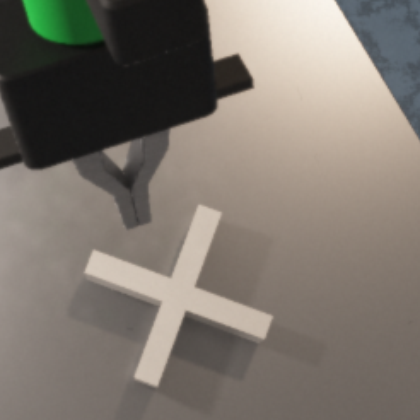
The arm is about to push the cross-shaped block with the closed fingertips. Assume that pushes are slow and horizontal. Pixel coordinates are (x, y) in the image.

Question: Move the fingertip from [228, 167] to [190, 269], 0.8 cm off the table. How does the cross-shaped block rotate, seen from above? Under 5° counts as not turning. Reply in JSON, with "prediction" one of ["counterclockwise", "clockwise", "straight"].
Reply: {"prediction": "straight"}
